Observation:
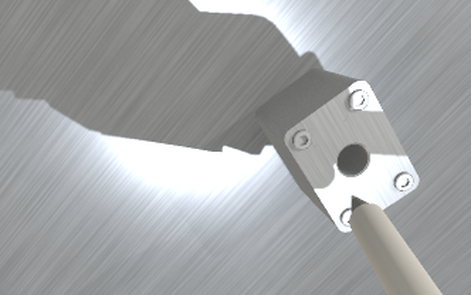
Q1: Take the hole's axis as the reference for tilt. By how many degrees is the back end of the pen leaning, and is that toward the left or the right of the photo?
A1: 5.4°, toward the left.

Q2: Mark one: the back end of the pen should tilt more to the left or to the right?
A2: right

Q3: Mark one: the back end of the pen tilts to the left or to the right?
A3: left

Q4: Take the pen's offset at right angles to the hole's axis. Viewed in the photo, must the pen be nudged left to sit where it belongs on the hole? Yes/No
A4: No

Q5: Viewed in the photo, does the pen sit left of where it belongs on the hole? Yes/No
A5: Yes

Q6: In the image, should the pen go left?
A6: No

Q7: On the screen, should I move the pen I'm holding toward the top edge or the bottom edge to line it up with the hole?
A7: top

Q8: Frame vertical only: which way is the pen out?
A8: Toward the bottom

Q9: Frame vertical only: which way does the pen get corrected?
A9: Toward the top

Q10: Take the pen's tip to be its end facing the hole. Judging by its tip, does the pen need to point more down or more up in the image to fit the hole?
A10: down
